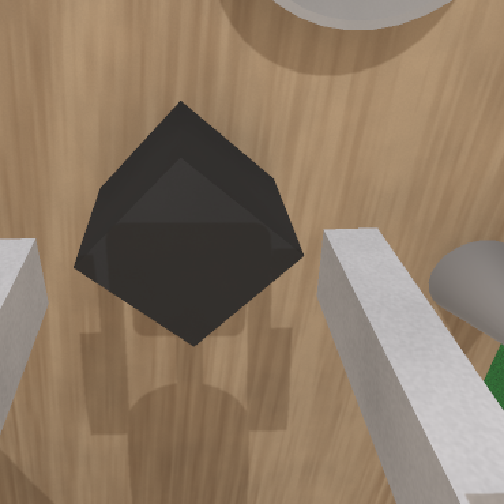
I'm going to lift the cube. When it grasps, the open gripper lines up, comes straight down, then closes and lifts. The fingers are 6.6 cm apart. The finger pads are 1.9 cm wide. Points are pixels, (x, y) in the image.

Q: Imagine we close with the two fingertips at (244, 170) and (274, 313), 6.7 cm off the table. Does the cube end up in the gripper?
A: No
